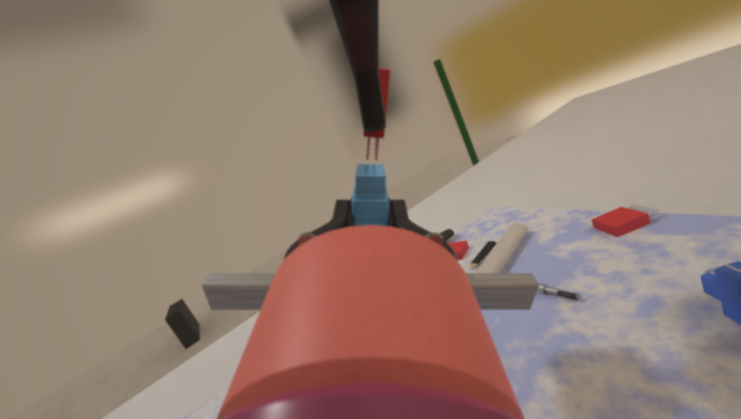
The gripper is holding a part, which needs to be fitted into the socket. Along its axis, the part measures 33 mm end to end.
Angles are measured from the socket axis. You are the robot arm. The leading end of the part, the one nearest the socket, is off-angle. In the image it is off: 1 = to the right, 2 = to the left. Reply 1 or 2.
2

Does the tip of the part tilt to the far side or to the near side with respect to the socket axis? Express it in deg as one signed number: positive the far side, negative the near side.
1

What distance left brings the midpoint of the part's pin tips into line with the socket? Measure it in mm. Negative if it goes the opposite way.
0.5

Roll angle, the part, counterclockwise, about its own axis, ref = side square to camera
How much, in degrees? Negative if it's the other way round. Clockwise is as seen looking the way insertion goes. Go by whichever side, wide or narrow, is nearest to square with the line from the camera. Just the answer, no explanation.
1

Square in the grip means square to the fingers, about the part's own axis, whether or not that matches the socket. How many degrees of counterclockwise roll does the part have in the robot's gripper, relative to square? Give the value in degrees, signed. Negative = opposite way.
0

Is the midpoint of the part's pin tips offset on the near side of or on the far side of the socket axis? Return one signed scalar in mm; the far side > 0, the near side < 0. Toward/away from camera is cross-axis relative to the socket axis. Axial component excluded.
-4.8

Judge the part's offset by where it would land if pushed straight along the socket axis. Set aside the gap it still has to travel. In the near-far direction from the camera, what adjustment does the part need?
Move it farther from the camera.

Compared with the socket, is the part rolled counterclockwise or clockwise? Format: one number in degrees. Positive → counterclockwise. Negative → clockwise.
0
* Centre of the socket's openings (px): (370, 169)
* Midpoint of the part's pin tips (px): (371, 156)
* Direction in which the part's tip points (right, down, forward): [-0.08, 0.94, 0.34]
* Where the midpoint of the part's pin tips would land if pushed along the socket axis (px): (371, 171)
